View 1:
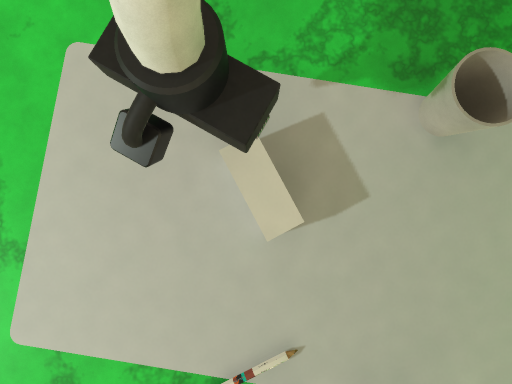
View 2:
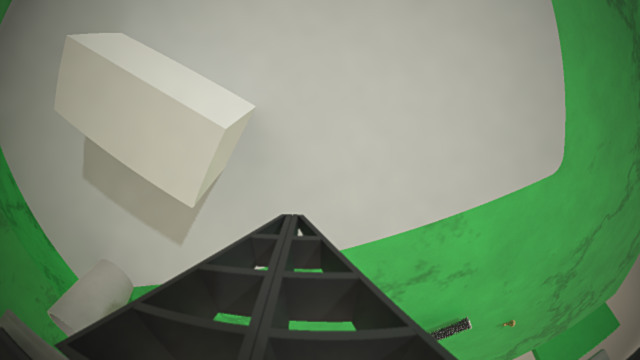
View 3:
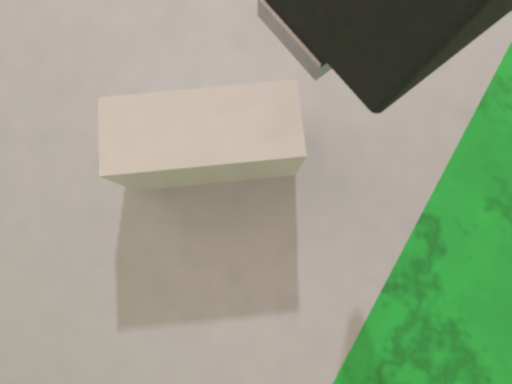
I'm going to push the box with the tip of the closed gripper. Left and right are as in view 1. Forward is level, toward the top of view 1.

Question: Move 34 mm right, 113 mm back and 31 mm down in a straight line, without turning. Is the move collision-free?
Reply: Yes
